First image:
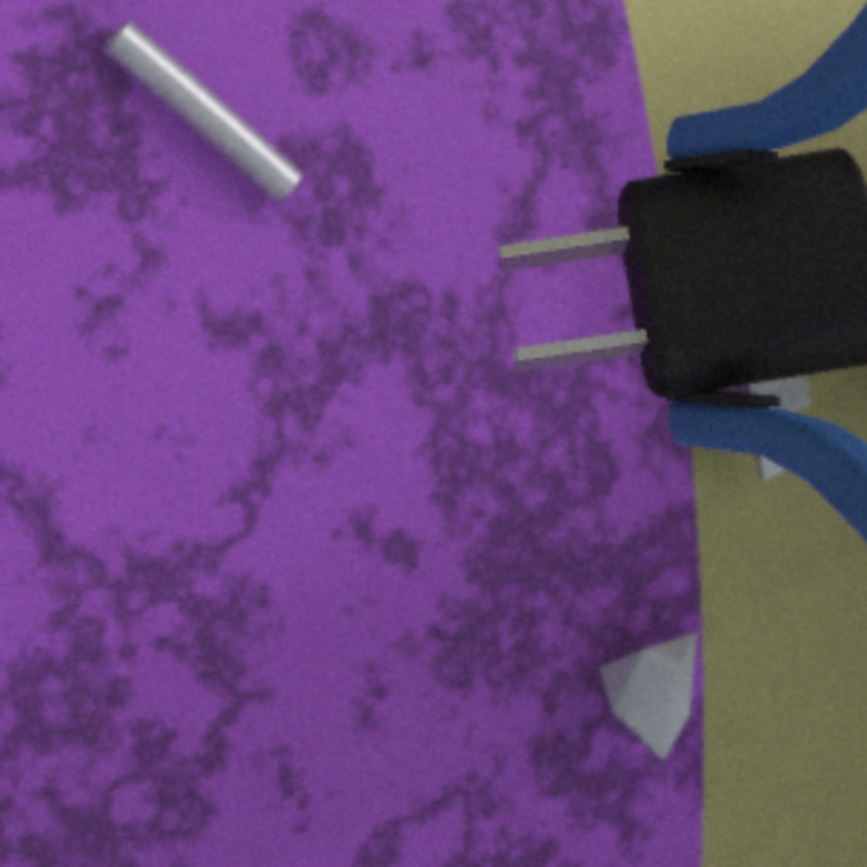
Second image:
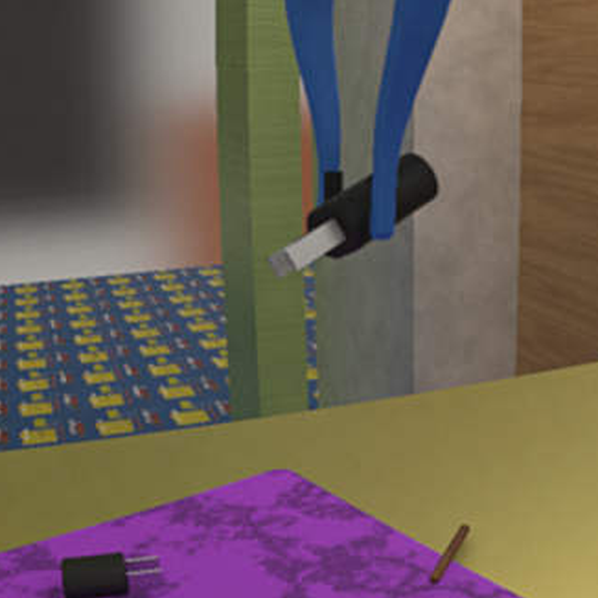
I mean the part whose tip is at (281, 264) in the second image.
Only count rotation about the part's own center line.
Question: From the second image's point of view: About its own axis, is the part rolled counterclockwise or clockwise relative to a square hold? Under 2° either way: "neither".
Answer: Counterclockwise

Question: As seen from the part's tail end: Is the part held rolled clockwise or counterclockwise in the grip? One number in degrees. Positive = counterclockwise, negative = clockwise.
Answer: -14.9

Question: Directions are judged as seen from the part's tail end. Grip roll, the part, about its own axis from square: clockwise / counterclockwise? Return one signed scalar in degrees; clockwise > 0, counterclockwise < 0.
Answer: 14.9

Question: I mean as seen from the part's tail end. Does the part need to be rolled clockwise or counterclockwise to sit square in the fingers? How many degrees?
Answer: 14.9° counterclockwise
